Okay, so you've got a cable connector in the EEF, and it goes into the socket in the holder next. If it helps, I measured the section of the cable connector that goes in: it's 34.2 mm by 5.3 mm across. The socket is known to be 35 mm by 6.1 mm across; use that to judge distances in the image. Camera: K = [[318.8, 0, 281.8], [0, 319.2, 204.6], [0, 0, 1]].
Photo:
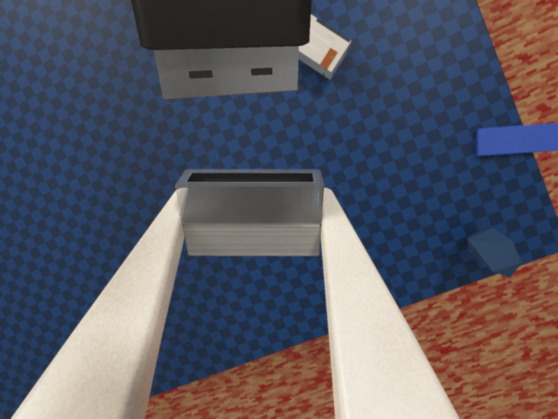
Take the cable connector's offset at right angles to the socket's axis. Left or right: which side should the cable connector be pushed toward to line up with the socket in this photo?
right
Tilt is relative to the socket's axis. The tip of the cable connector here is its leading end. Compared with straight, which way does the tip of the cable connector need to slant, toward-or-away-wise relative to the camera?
Toward the camera
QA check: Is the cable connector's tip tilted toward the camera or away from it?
The tip is tilted 4° away from the camera.
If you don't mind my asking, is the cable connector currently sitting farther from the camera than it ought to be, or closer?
farther
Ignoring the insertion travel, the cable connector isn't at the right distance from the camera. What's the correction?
Bring it closer to the camera.
